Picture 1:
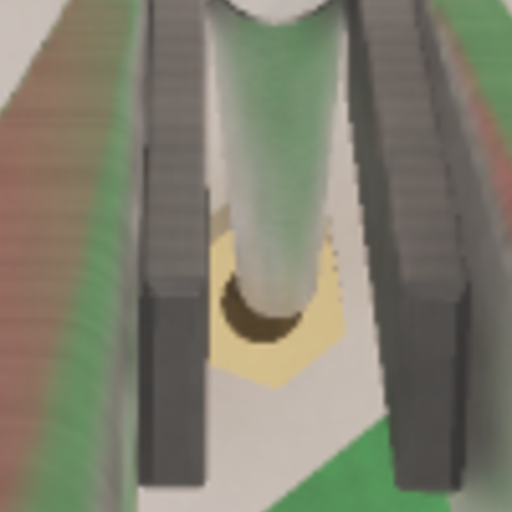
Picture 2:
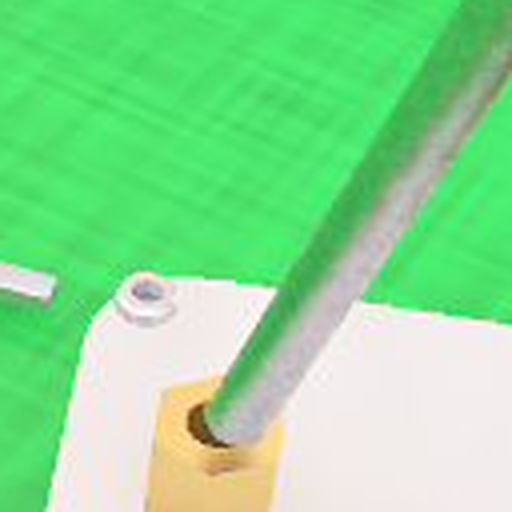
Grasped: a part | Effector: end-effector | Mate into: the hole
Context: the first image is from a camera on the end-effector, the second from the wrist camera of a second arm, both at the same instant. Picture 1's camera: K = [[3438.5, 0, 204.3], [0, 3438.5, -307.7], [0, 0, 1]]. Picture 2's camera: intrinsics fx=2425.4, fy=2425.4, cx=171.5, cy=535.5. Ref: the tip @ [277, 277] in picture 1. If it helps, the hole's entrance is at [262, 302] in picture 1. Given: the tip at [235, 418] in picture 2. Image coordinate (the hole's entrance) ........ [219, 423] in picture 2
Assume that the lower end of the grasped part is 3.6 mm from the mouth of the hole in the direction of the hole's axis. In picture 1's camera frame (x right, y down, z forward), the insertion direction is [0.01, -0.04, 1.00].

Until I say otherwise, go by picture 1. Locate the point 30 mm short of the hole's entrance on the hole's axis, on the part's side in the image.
[267, 399]

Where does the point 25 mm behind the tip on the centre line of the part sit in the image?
[277, 237]

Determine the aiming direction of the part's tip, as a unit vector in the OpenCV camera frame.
[0.02, 0.27, 0.96]

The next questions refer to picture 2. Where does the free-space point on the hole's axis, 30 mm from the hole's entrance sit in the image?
[257, 171]

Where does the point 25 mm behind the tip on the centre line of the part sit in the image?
[337, 264]

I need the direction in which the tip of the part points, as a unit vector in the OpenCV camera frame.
[-0.31, 0.46, 0.83]

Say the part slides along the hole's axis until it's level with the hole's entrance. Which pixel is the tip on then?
[231, 445]

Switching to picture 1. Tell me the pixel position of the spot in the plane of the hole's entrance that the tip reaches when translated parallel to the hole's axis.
[277, 267]

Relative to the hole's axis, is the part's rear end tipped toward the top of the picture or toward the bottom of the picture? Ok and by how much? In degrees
up, 18°

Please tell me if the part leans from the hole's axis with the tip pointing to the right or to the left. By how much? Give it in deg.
right, 1°

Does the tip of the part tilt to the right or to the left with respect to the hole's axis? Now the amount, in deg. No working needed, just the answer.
right, 1°
